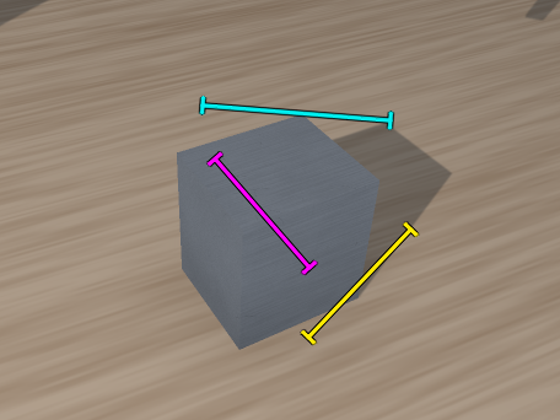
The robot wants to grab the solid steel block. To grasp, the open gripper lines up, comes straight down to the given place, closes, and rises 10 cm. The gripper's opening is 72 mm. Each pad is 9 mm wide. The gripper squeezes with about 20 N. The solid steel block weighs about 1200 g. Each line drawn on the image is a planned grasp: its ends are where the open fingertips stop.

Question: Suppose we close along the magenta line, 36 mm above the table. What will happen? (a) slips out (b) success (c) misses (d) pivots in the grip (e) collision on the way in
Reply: b
